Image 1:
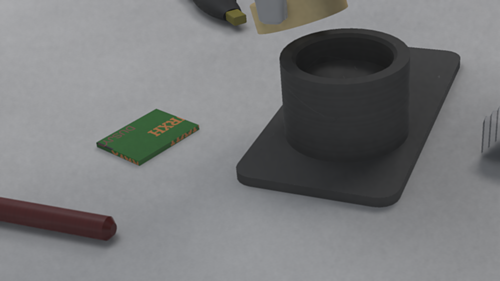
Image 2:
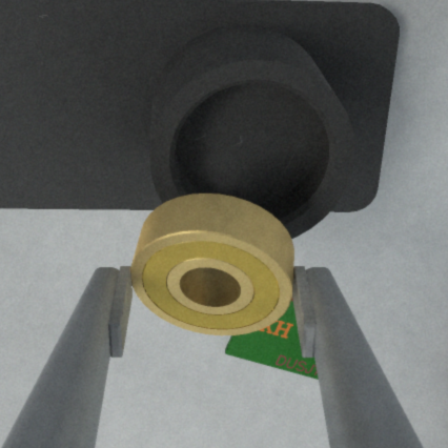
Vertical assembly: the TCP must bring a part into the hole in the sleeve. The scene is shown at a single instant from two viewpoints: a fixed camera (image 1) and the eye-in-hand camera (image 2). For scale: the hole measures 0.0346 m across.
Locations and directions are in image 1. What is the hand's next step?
Tilt the part's tail end 13° to the right and 16° toward the viewer, pivoting on its leading end. Shift the part 14.2 mm to the right and 13.3 mm toward the viewer. Then slide it straight in.
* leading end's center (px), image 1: (302, 19)
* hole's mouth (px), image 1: (344, 54)
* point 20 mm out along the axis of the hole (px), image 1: (342, 1)
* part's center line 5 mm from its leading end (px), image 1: (298, 6)
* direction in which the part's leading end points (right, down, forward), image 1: [0.29, 0.93, 0.23]
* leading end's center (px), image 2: (216, 248)
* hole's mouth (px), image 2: (253, 158)
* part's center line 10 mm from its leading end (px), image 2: (210, 286)
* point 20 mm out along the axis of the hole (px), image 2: (264, 201)
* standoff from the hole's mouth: 8.4 mm
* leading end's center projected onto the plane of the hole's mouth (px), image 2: (214, 229)
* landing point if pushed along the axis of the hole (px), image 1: (303, 40)
